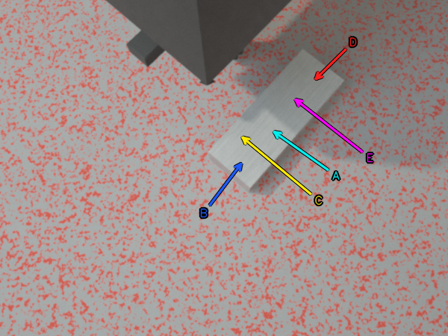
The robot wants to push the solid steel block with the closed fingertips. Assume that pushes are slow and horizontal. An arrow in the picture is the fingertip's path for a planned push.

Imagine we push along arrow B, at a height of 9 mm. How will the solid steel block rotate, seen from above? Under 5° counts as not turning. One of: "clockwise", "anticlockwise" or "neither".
neither
